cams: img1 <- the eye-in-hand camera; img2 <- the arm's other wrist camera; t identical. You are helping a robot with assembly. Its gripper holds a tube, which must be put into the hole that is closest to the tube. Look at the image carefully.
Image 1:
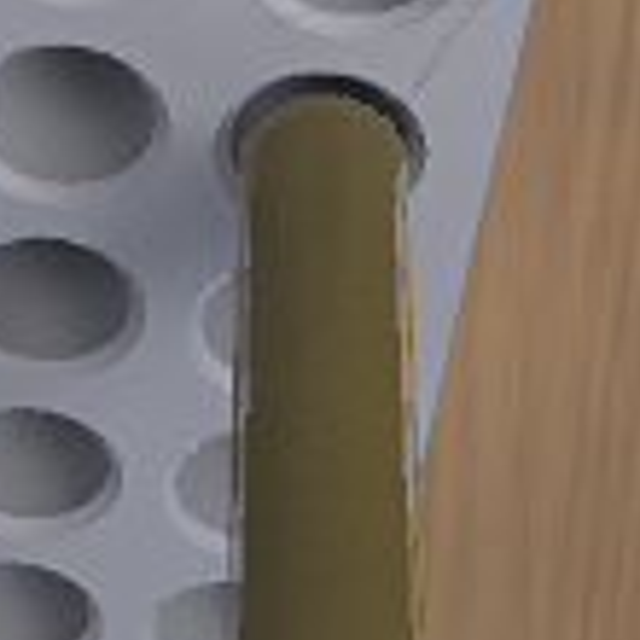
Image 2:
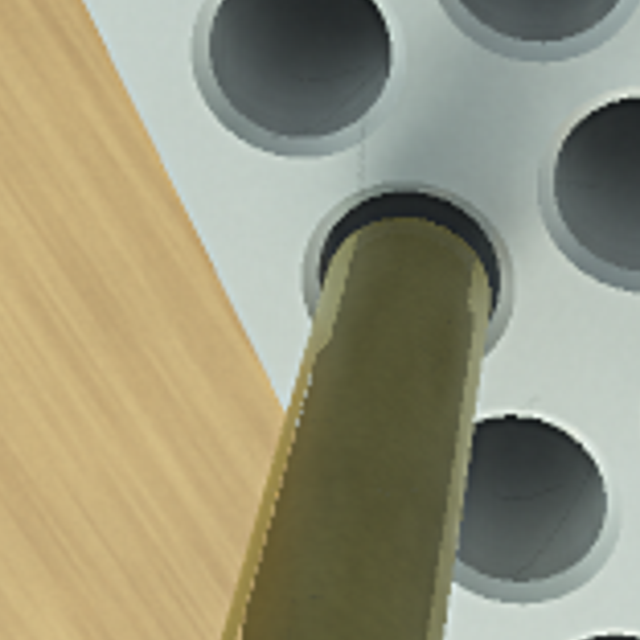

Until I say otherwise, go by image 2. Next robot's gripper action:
Move the tube 1 mm toward the viewer. Then slide it straight in.
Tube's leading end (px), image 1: (322, 150)
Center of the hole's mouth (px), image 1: (319, 153)
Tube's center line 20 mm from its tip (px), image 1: (323, 335)
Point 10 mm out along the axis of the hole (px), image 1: (320, 242)
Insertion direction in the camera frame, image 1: [0.01, -0.59, 0.80]
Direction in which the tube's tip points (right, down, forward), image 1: [0.01, -0.59, 0.80]
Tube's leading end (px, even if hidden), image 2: (408, 290)
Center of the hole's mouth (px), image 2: (407, 283)
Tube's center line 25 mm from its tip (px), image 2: (376, 438)
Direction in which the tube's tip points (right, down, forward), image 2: [0.14, -0.19, 0.97]
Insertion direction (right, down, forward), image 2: [0.14, -0.19, 0.97]
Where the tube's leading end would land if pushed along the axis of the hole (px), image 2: (408, 289)
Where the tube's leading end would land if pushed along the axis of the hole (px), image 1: (322, 149)
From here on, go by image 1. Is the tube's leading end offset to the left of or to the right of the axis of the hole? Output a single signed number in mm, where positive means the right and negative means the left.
0
